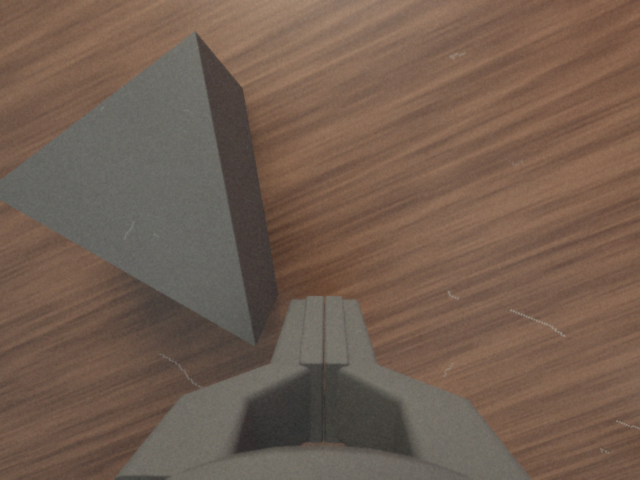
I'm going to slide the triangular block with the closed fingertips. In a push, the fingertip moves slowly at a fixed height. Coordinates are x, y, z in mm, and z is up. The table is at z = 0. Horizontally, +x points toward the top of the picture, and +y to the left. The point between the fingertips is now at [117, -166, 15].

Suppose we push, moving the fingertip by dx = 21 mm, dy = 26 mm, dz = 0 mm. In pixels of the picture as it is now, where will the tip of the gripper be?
[242, 269]

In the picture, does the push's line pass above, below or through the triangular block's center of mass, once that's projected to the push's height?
Below it

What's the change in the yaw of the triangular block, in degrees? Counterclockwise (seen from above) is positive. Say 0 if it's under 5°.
-29

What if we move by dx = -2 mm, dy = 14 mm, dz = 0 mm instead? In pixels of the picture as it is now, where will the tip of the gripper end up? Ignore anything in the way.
[280, 337]

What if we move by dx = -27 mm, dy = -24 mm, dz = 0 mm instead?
[395, 406]
